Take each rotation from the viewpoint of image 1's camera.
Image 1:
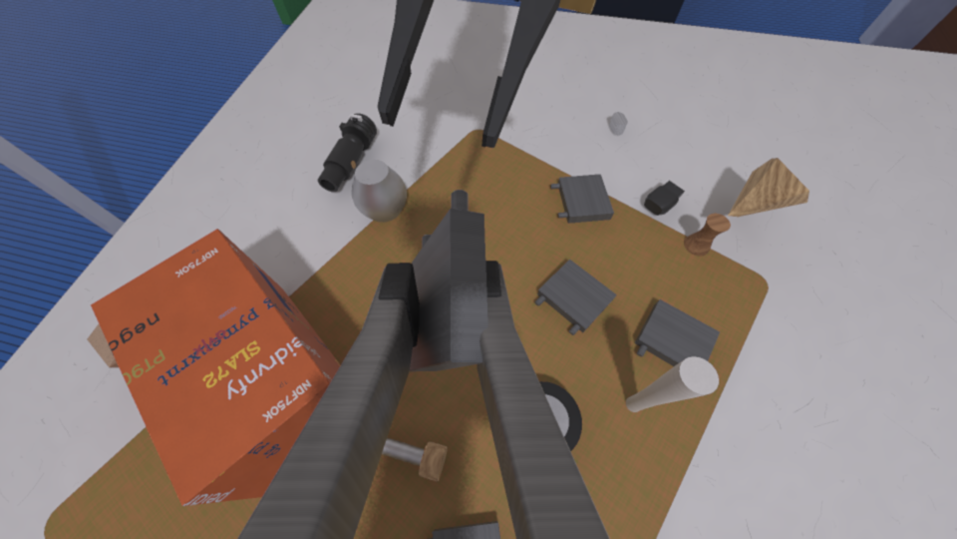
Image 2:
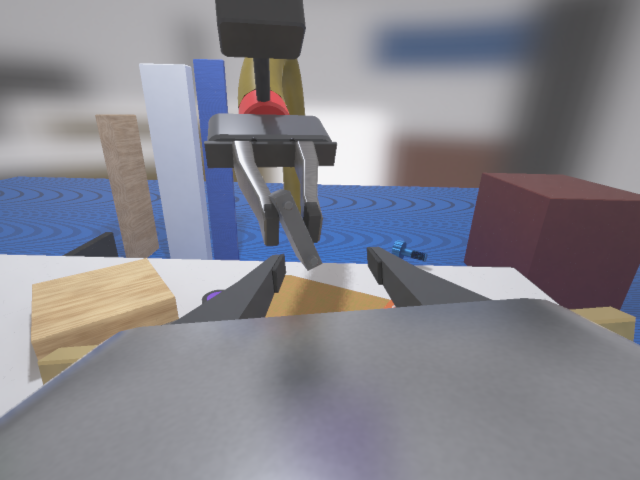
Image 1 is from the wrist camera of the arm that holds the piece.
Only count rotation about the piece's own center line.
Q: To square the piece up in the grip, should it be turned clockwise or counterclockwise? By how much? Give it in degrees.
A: 22° counterclockwise
